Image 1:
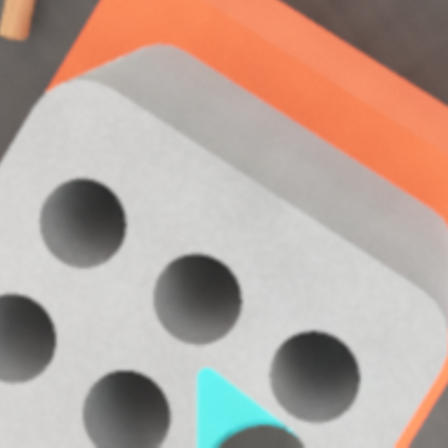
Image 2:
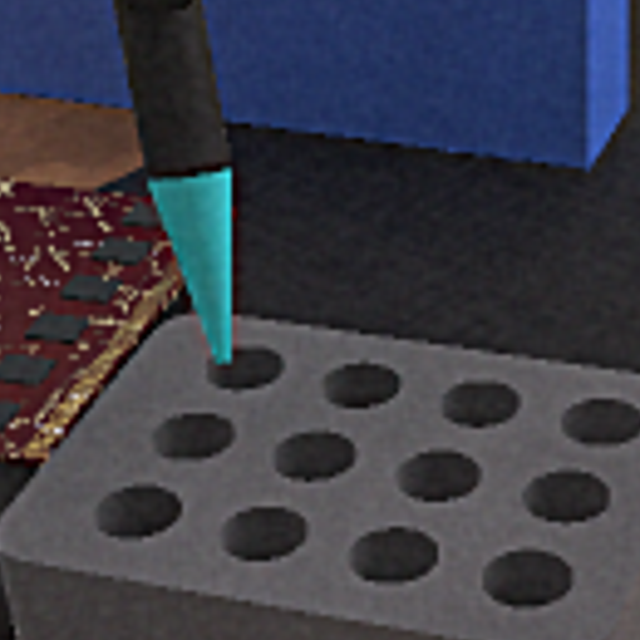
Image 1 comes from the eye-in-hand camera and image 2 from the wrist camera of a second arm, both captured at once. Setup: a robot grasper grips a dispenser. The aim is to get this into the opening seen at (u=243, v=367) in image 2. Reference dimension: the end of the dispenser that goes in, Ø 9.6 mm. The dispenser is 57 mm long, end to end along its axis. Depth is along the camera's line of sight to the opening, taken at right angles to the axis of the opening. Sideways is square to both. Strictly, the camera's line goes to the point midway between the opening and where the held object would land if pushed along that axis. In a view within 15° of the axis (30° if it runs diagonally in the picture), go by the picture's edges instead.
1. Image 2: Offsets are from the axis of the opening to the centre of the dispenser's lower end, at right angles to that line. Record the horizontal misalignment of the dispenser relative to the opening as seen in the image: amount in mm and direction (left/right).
2.2 mm left
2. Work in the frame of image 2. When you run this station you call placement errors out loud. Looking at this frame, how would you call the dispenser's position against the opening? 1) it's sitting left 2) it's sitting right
1
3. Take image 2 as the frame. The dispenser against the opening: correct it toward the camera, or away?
away
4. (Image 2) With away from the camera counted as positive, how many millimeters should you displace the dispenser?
10.2 mm
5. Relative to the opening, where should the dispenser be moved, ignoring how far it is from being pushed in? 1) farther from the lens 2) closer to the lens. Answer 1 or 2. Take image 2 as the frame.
1
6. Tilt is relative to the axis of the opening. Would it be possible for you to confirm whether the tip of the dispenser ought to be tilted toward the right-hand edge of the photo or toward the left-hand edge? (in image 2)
It ought to be tilted toward the left-hand edge.
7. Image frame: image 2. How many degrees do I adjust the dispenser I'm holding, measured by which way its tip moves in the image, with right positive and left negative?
-2.6°
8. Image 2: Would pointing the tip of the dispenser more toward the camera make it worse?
Yes
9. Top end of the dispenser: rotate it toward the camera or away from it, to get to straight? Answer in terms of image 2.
Toward
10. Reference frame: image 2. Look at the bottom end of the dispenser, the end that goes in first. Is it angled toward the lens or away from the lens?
toward
